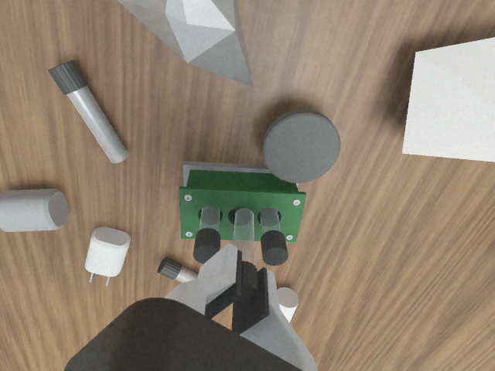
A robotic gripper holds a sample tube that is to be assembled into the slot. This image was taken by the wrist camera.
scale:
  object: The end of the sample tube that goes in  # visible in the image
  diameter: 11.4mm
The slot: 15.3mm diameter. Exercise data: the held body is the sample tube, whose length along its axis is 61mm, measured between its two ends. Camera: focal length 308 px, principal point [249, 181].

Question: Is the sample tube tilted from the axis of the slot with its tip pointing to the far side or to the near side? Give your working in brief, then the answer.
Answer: If it were straight, the sample tube would be seen about 38° from end-on
It's seen about 36° from end-on
Its back end leans 38 - 36 = 2° to the near side, so its tip points to the far side
So: far side
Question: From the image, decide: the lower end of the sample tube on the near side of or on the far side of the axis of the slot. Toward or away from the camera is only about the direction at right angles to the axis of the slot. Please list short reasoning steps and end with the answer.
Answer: Tip at [244, 214], slot at [240, 216]
Gap along the axis ≈ 1.9 mm
Pushed straight in, it lands at [244, 212]
Its miss has a component of 3.6 px to the near side
Scale that way ≈ 1.25 px/mm
Offset = 3.6 / 1.25 = 2.9 mm
So: near side
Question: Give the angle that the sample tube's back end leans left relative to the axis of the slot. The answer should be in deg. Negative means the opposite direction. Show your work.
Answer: Tip at [244, 214]
50 mm back along its center line: [242, 276]
If it were straight, that would be at [247, 278]
The difference has a component of 4.5 px left
At about 2.07 px/mm, that's 4.5 / 2.07 = 2.2 mm
Its back end leans asin(2.2 / 50) = 3° that way, so its tip points right
So: 3
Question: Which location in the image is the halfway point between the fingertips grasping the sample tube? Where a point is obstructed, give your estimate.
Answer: [237, 271]
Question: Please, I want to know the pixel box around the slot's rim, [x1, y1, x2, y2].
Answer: [228, 206, 252, 225]
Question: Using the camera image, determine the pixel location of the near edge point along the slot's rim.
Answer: [239, 206]
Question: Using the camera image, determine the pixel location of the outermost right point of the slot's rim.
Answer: [252, 215]
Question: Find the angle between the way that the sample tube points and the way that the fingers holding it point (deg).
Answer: 0
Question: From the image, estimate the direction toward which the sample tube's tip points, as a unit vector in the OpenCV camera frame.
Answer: [0.00, -0.50, 0.86]
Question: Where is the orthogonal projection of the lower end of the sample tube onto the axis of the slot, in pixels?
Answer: [240, 218]
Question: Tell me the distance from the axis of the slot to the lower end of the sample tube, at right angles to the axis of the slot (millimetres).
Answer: 4.0
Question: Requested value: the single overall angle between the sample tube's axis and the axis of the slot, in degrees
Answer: 3
